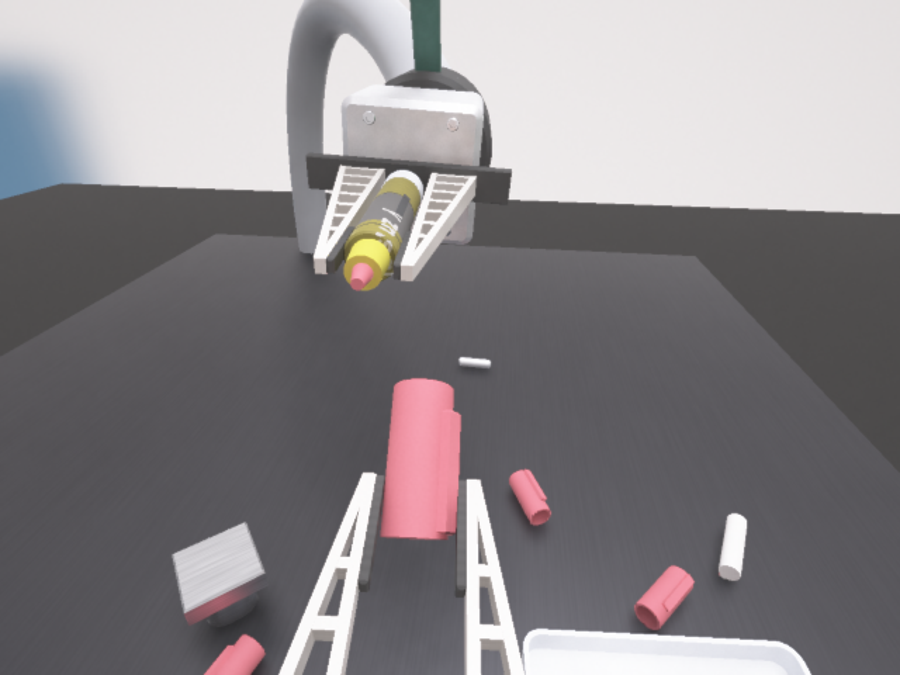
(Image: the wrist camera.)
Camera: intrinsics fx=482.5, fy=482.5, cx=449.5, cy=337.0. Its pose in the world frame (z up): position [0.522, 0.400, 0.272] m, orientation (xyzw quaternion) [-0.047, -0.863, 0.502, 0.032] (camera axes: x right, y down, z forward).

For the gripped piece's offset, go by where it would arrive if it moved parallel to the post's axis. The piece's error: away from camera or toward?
Away from the camera.

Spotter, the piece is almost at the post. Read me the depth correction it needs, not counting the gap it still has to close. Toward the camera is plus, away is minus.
+19.8 mm

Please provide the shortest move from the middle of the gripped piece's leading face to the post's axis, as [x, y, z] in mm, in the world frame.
[16.7, -1.7, 25.8]

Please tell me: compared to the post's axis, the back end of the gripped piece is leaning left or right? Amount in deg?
10° right

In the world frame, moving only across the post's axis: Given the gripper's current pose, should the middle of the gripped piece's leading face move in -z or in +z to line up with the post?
+z

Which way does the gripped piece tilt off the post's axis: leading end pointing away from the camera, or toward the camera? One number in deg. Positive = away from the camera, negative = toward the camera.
-32

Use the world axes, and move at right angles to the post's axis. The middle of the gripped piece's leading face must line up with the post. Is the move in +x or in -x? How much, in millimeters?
16.7 mm +x

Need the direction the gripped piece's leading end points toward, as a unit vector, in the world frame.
[-0.13, -0.80, 0.59]
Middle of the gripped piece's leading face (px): (423, 388)
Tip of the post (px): (357, 284)
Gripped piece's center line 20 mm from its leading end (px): (418, 466)
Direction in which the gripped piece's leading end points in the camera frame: [0.04, -0.91, 0.41]
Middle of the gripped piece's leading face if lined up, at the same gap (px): (350, 298)
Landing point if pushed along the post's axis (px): (426, 371)
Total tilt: 34°
